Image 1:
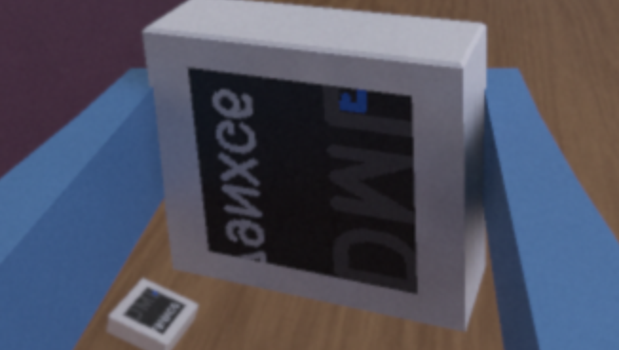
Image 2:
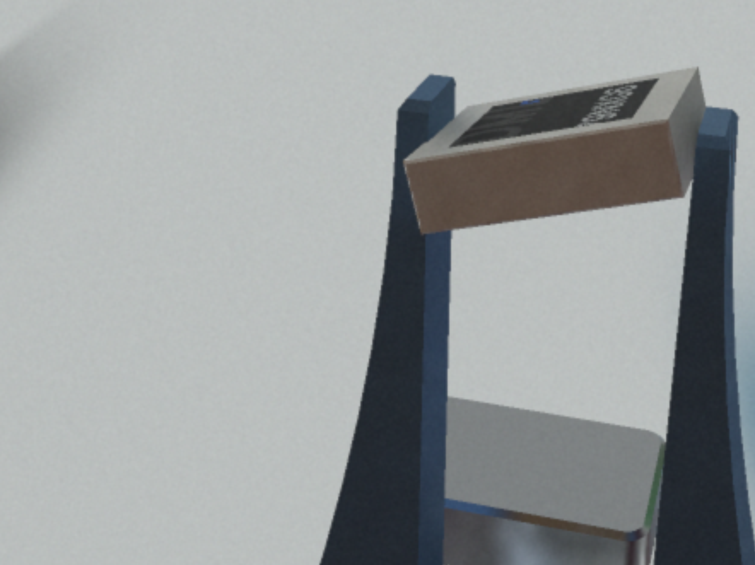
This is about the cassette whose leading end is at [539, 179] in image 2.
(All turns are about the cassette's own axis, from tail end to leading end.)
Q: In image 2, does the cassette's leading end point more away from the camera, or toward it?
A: toward
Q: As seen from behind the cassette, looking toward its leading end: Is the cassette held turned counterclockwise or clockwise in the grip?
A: clockwise
